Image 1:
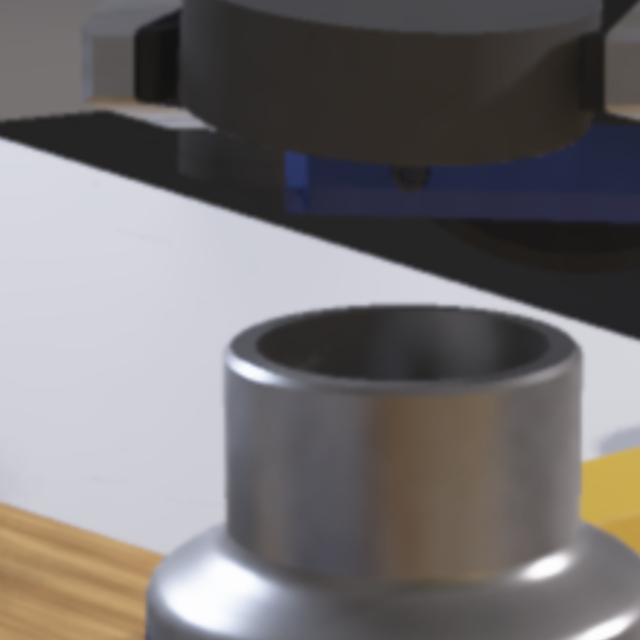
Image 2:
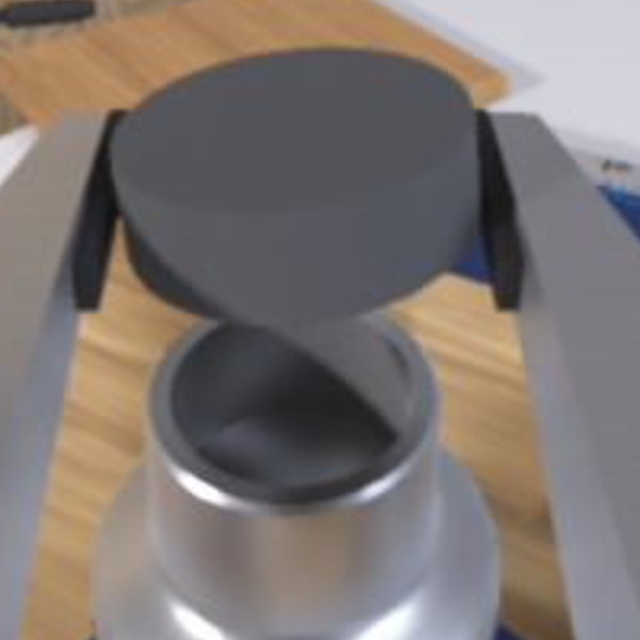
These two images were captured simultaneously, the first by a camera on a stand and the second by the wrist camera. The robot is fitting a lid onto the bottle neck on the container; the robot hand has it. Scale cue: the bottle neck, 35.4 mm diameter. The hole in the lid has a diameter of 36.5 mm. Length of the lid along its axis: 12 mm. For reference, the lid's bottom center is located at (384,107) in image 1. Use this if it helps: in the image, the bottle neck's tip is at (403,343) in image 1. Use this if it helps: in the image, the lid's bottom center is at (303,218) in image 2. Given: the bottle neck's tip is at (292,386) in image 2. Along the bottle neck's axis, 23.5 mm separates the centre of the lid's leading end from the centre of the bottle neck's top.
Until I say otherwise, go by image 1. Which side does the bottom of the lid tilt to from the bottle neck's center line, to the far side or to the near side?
Far side
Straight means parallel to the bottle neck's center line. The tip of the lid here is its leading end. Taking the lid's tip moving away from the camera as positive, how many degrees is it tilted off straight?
6°
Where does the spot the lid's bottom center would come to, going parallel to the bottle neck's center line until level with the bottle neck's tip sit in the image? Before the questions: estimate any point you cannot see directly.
(385,343)
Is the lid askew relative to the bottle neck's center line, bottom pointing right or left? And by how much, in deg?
4 deg left
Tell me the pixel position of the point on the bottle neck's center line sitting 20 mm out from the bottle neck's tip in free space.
(403,142)
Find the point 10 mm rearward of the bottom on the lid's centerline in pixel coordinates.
(392,6)
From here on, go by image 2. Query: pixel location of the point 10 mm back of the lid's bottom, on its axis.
(294,137)
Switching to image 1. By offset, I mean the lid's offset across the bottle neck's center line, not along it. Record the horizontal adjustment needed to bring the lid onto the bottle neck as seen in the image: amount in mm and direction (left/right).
1.7 mm right
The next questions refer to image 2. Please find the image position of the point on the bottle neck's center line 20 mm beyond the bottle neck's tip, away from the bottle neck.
(289,246)
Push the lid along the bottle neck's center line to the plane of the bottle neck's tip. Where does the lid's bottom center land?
(306,384)
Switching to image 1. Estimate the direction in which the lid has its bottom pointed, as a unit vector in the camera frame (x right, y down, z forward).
[-0.08, 0.94, 0.32]
